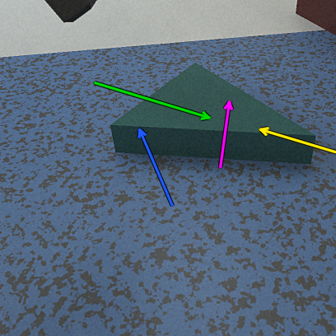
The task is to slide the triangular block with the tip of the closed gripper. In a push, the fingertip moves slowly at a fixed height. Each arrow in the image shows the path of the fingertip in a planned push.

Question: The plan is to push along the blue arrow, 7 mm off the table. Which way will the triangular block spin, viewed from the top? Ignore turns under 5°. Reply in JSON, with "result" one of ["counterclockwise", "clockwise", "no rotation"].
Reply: {"result": "clockwise"}
